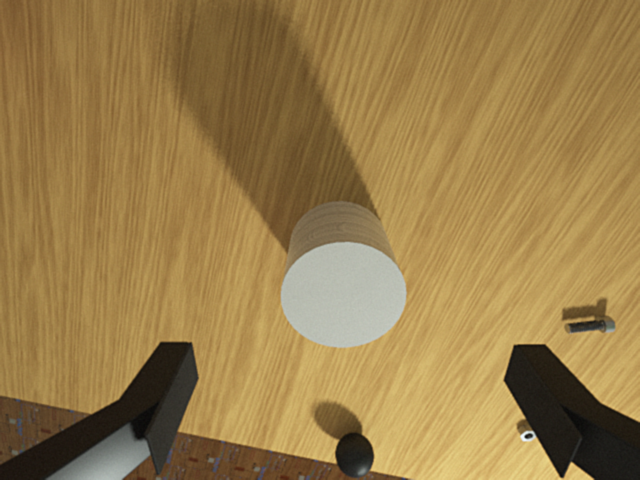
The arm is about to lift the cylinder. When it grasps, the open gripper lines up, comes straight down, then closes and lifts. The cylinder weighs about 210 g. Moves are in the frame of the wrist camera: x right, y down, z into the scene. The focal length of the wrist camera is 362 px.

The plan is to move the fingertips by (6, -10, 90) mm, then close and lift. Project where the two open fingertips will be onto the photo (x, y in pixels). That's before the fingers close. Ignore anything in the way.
(260, 290) and (436, 291)

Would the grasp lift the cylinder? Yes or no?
Yes

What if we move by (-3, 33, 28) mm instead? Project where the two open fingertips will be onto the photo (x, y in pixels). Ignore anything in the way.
(212, 420) and (464, 422)

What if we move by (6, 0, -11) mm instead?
(204, 372) and (550, 374)
